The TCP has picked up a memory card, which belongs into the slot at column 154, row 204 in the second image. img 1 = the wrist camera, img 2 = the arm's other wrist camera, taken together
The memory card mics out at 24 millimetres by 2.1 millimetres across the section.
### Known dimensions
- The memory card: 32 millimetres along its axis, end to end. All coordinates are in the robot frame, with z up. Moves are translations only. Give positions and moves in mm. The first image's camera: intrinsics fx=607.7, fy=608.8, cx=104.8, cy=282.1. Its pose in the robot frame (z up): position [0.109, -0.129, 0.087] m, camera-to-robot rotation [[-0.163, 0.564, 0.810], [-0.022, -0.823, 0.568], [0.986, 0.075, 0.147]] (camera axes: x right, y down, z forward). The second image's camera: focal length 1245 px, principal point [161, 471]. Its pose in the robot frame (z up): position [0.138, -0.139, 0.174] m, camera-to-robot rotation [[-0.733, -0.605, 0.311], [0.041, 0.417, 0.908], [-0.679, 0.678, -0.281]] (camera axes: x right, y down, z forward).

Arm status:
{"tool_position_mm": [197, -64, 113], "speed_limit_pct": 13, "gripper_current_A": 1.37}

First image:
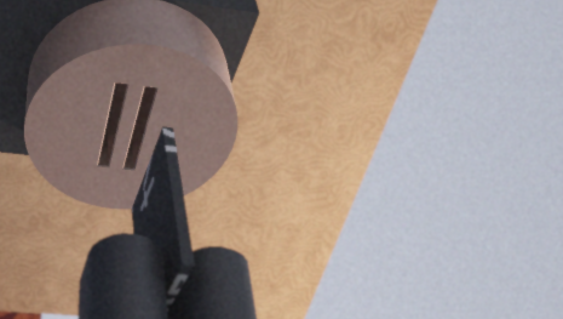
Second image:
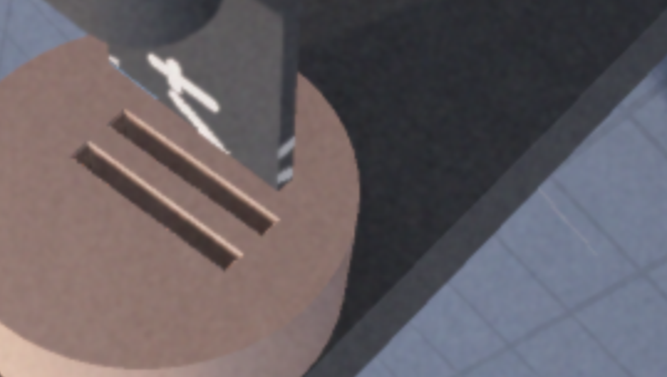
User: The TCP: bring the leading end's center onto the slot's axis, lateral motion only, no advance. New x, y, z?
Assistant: [204, -64, 113]
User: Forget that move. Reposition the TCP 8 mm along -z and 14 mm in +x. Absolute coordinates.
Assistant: [211, -64, 105]
